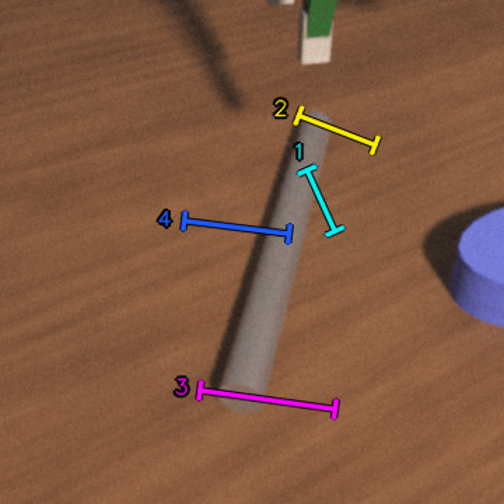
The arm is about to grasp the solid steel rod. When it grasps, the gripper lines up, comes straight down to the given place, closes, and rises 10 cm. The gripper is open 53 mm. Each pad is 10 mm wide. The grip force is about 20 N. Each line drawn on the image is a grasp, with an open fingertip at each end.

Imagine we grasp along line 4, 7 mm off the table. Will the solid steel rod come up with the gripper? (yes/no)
no
